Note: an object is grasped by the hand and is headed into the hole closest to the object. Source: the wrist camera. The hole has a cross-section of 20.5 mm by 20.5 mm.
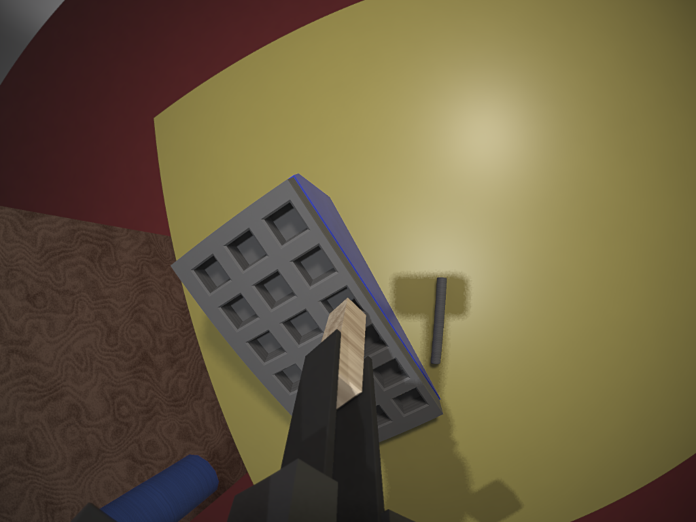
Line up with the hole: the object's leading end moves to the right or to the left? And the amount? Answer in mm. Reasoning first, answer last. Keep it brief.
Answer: Tip at (347, 313), hole at (341, 307)
Gap along the axis ≈ 11.7 mm
Pushed straight in, it lands at (348, 306)
Its miss has a component of 6.8 px to the right
Scale that way ≈ 1.49 px/mm
Offset = 6.8 / 1.49 = 4.6 mm
Final answer: 4.6 mm left
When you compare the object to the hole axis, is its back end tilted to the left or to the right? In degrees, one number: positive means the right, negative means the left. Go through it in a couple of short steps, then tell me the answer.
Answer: Tip at (347, 313)
50 mm back along its center line: (340, 352)
If it were straight, that would be at (343, 357)
The difference has a component of 3.3 px to the left
At about 1.97 px/mm, that's 3.3 / 1.97 = 1.7 mm
Its back end leans asin(1.7 / 50) = 2° that way, so its tip points to the right
Final answer: -2
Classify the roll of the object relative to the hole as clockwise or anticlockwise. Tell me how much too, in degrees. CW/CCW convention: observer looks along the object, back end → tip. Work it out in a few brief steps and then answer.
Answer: Across its tip, its midline runs from (339, 306) to (355, 321)
Matched to the hole, that would run from (341, 304) to (353, 322)
So it's rolled about 13° anticlockwise
Final answer: 13° anticlockwise
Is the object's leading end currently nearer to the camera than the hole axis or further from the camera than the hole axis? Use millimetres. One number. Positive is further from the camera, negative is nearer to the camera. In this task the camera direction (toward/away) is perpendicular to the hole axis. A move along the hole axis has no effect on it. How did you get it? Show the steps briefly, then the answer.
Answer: Tip at (347, 313), hole at (341, 307)
Gap along the axis ≈ 11.7 mm
Pushed straight in, it lands at (348, 306)
Its miss has a component of 1.6 px nearer to the camera
Scale that way ≈ 1.35 px/mm
Offset = 1.6 / 1.35 = 1.2 mm
Final answer: -1.2
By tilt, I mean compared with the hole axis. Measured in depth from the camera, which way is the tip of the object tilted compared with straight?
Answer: Away from the camera
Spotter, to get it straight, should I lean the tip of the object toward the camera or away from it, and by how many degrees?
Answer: Toward the camera, 3°
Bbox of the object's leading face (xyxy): [331, 299, 363, 328]
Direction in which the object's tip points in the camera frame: [0.05, -0.26, 0.96]
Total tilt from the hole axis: 3°
